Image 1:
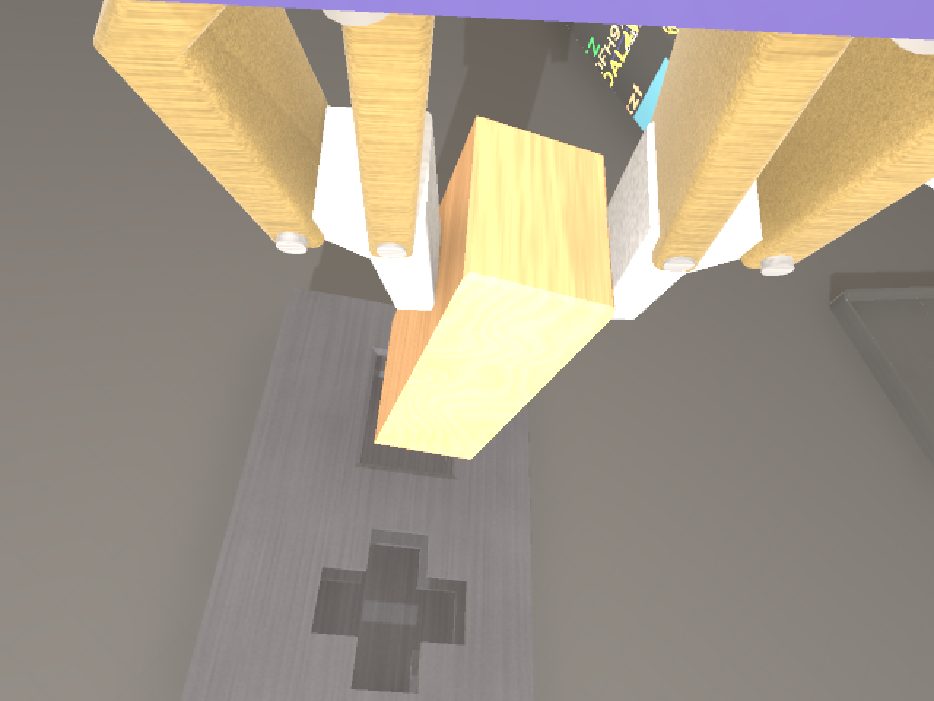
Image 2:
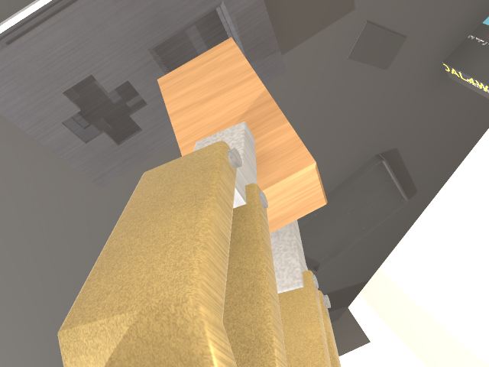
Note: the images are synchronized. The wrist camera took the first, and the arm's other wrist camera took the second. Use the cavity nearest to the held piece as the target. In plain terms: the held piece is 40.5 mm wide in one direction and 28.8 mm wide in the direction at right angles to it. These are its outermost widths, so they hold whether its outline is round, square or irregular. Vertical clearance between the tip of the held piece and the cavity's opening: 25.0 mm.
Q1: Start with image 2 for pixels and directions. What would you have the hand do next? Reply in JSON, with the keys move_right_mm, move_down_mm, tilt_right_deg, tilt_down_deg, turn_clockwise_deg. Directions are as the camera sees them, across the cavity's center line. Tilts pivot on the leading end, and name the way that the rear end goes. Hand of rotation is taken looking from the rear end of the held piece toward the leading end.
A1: {"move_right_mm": 4.9, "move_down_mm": -3.4, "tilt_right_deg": 3, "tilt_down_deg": -6, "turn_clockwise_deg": 0}
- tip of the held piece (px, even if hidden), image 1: [429, 389]
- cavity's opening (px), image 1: [413, 410]
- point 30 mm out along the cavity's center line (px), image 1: [429, 364]
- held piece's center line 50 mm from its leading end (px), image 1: [482, 304]
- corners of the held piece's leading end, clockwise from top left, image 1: [393, 326], [474, 344], [466, 456], [377, 441]
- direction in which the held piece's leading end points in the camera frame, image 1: [-0.31, 0.47, 0.83]
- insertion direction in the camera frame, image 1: [-0.24, 0.55, 0.80]
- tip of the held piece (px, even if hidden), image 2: [206, 80]
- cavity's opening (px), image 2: [200, 53]
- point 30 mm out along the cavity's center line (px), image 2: [218, 76]
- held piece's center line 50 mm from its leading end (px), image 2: [238, 145]
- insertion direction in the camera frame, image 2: [-0.40, -0.65, 0.65]
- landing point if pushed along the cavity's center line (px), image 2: [192, 60]
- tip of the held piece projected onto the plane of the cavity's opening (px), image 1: [415, 425]
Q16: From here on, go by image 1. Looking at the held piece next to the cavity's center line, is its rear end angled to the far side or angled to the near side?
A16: near side
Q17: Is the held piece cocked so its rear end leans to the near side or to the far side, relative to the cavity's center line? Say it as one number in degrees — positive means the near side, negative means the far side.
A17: 4
